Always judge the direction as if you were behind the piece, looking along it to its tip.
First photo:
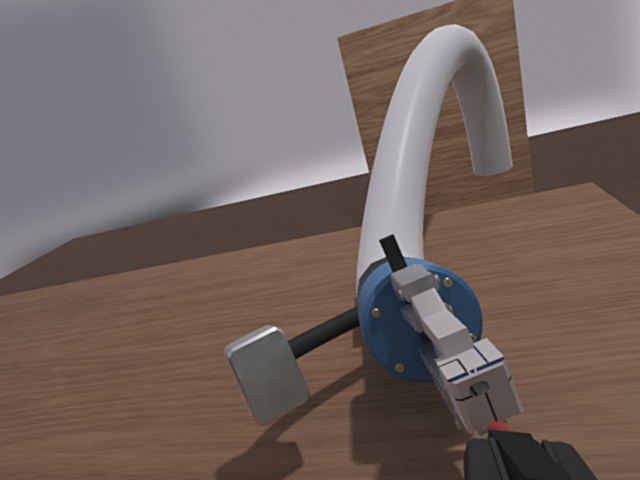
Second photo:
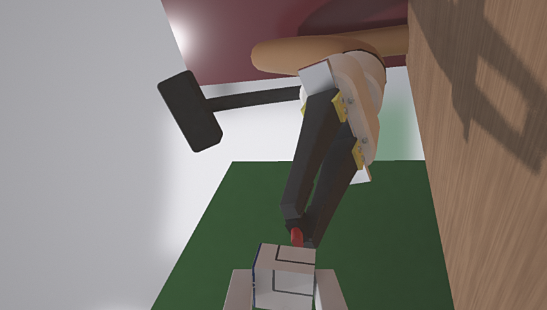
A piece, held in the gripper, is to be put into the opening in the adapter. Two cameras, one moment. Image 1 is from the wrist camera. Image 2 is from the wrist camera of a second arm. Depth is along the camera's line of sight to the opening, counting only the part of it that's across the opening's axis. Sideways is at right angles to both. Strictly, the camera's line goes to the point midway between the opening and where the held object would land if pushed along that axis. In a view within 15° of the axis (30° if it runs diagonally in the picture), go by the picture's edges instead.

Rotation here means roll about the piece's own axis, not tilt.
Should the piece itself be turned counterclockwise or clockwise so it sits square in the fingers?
Counterclockwise
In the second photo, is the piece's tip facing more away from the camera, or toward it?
Toward
